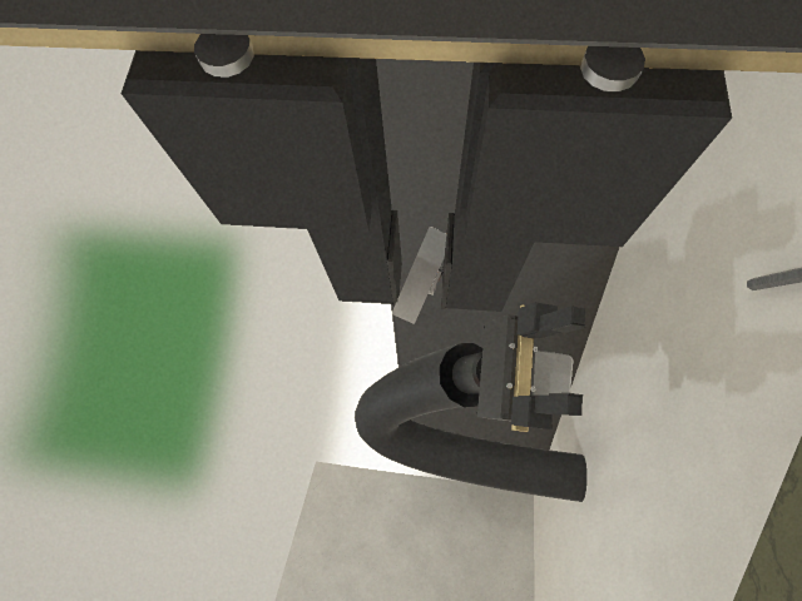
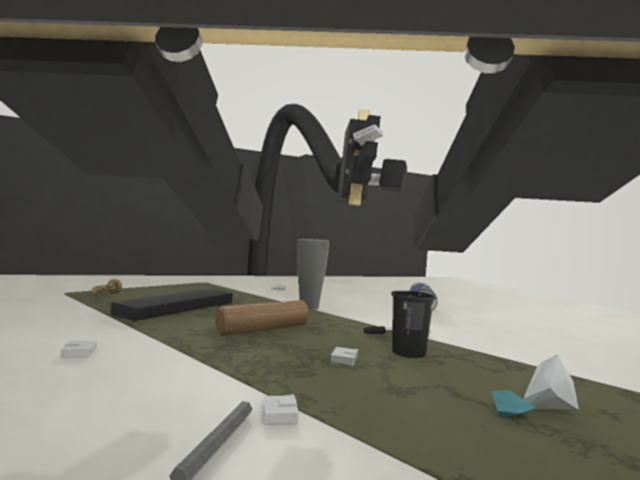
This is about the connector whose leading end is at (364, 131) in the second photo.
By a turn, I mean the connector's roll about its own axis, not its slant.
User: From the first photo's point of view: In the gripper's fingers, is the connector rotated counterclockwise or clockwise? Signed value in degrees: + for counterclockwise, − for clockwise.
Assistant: -20
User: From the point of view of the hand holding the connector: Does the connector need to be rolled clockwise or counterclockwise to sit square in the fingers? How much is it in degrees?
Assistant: counterclockwise, 20°
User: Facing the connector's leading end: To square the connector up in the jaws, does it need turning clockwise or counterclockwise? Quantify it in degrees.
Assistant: clockwise, 20°
